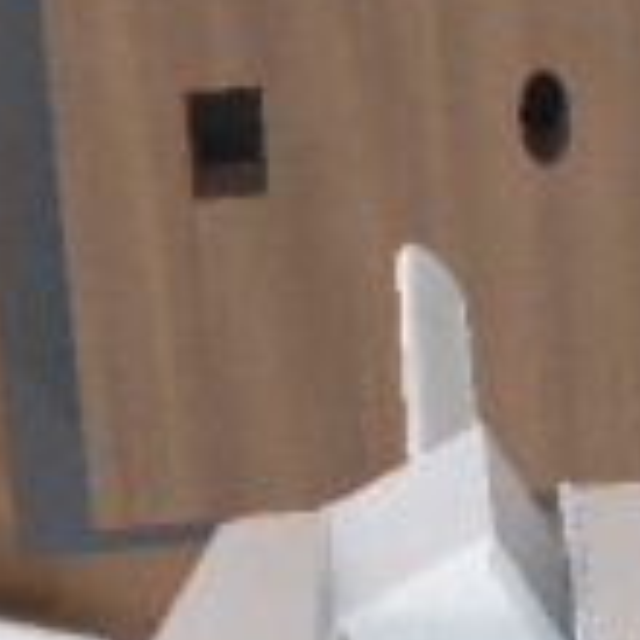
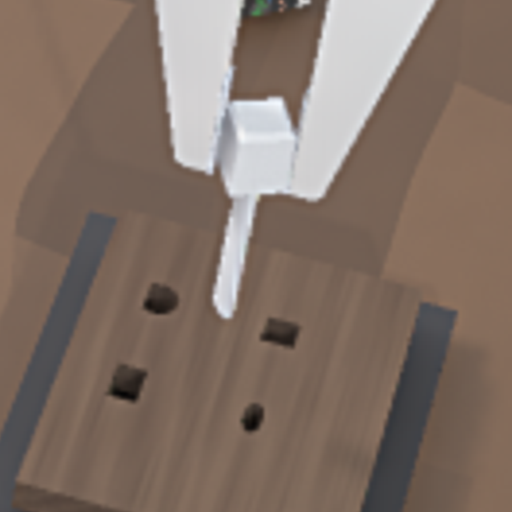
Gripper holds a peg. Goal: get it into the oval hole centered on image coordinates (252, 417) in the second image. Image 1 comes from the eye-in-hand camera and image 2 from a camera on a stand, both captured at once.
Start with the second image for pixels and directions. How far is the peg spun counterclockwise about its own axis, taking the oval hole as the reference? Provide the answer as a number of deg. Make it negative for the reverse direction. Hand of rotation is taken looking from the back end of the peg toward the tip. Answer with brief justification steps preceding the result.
Across its tip, its midline runs from (215, 304) to (232, 302)
Matched to the oval hole, that would run from (215, 301) to (232, 305)
So it's rolled about 27° counterclockwise
Answer: 27

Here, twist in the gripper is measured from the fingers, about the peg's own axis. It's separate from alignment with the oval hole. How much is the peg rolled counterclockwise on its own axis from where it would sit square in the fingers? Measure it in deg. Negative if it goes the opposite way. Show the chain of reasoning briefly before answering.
Across its tip, its midline runs from (215, 304) to (232, 302)
Square in the fingers, that would run from (215, 301) to (232, 305)
So it's rolled about 27° counterclockwise
Answer: 27

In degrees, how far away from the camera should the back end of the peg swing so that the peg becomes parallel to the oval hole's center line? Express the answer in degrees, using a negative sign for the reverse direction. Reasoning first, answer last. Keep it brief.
Tip at (223, 303)
30 mm back along its center line: (247, 190)
If it were straight, that would be at (247, 188)
The difference has a component of 2.1 px toward the camera
At about 3.69 px/mm, that's 2.1 / 3.69 = 0.6 mm
Its back end leans asin(0.6 / 30) = 1° that way, so its tip points away from the camera
Answer: 1
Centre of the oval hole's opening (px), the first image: (544, 118)
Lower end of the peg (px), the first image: (432, 288)
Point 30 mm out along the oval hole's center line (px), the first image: (571, 273)
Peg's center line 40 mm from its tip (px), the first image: (454, 579)
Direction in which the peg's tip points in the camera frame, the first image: [-0.09, -0.26, 0.96]
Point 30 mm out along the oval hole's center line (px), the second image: (276, 309)
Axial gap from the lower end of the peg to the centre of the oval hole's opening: 28.6 mm
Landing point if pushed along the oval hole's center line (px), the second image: (202, 406)
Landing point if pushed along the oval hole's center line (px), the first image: (421, 138)
